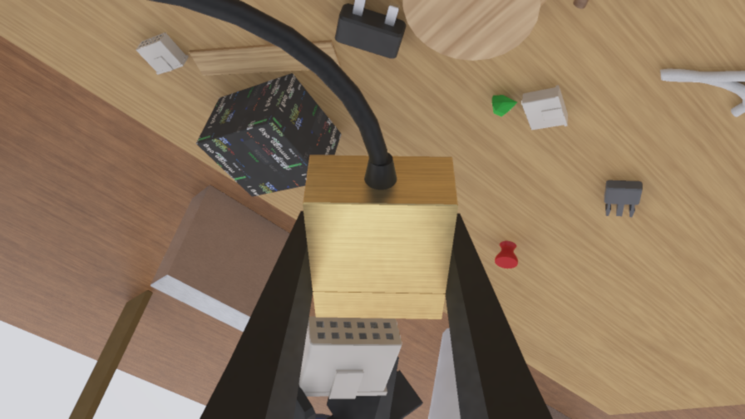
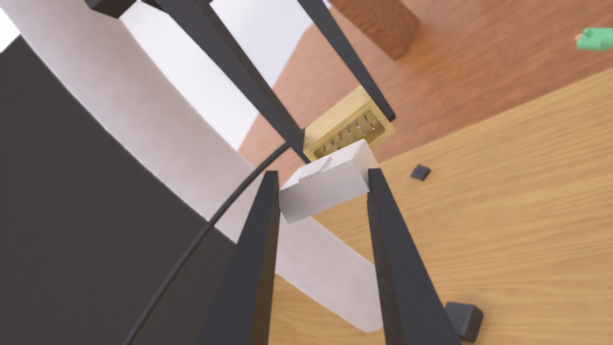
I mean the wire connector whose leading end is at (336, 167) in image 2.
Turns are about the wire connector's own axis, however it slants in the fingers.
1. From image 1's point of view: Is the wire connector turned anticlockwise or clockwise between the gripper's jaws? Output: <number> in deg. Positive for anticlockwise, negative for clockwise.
-28
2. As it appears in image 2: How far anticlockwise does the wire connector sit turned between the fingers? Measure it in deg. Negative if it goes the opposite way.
+28
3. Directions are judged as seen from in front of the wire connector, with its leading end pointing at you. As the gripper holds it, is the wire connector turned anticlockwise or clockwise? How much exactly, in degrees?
28° clockwise
